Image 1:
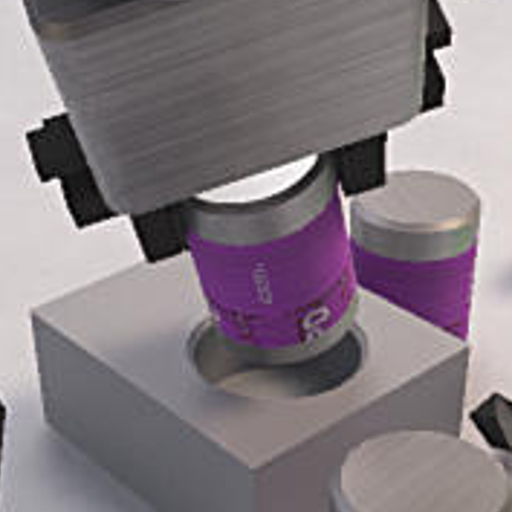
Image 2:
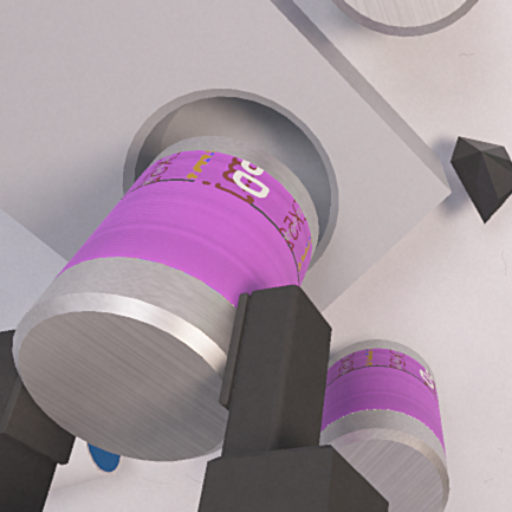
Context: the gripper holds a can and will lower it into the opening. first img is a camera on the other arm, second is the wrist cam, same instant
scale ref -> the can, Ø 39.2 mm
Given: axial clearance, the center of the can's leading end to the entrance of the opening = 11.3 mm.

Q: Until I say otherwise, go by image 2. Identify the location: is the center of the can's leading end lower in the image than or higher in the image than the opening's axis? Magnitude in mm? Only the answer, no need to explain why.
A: lower, 1 mm

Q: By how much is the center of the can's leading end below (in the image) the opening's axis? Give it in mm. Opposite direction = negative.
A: +1

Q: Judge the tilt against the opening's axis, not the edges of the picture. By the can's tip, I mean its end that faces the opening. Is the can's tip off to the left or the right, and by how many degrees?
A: The right, 10°

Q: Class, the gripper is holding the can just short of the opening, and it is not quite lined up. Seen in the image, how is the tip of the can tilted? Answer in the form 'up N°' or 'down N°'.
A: up 16°

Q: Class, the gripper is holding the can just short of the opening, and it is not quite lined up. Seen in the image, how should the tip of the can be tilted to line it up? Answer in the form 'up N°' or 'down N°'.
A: down 16°
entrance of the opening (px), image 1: (277, 345)
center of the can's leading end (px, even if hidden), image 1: (286, 311)
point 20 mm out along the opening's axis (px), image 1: (277, 282)
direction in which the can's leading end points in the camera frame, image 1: [0.22, 0.60, 0.77]
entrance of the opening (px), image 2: (232, 197)
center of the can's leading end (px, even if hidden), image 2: (234, 212)
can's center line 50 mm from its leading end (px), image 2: (145, 362)
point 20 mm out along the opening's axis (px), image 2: (216, 221)
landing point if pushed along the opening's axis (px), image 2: (243, 199)
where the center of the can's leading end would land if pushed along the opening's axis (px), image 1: (285, 346)

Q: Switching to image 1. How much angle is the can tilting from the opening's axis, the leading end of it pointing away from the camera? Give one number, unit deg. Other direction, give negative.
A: +16
